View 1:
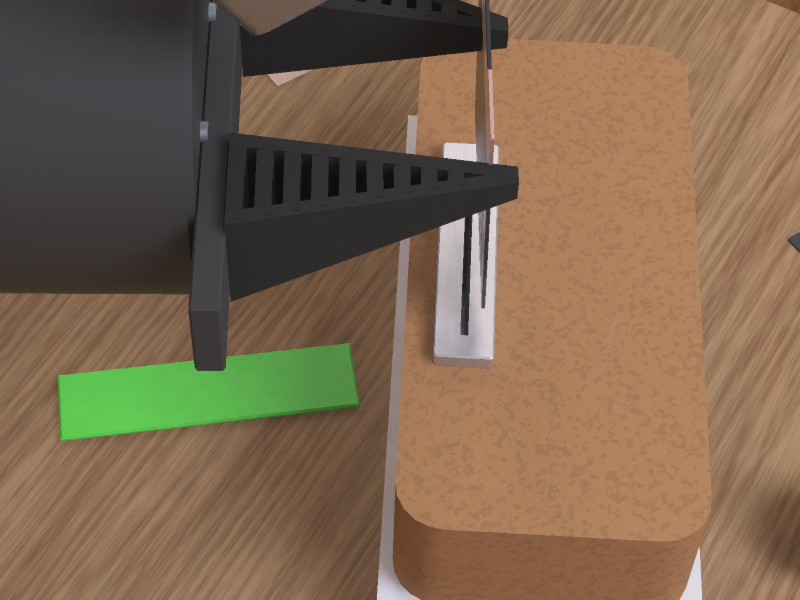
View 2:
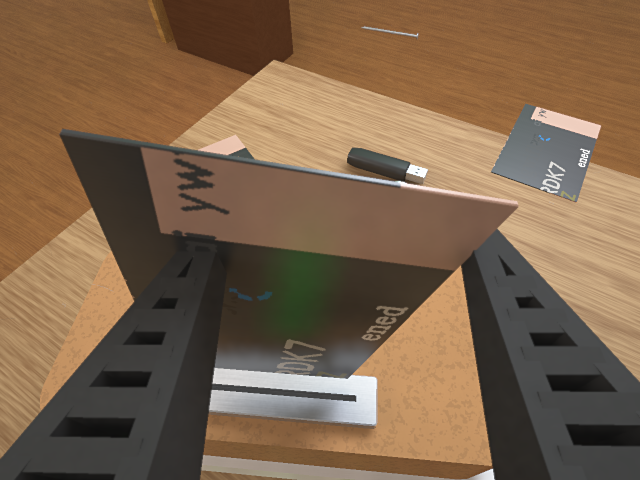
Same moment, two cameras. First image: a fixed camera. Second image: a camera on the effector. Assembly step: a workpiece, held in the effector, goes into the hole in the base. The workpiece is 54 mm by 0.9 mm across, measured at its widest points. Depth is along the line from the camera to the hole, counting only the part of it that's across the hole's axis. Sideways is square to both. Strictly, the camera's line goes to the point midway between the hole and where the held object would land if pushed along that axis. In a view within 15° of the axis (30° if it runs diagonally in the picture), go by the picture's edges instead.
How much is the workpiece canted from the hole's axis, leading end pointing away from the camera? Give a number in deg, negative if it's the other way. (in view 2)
8.7

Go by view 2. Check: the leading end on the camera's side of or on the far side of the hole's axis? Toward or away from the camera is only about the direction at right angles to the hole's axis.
far side

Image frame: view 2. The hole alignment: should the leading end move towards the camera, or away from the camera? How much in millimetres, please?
towards, 3.0 mm

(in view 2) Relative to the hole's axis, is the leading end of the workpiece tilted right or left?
left

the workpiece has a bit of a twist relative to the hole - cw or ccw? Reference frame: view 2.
ccw

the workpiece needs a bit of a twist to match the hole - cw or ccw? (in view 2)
cw
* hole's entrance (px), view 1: (467, 245)
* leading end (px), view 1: (479, 207)
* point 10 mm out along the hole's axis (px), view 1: (469, 220)
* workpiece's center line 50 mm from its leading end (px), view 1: (484, 108)
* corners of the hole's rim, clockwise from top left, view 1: (466, 162), (474, 163), (468, 333), (460, 333)
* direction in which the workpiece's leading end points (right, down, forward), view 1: [0.02, 0.39, 0.92]
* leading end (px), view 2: (258, 370)
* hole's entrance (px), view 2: (269, 391)
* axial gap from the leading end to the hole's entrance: 12.9 mm
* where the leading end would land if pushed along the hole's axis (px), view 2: (264, 383)
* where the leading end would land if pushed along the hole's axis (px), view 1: (476, 239)

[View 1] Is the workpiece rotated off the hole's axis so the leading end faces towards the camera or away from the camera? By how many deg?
away, 13.1°

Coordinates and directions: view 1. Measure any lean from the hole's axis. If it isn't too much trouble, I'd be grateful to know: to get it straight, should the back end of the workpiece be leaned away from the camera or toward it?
Away
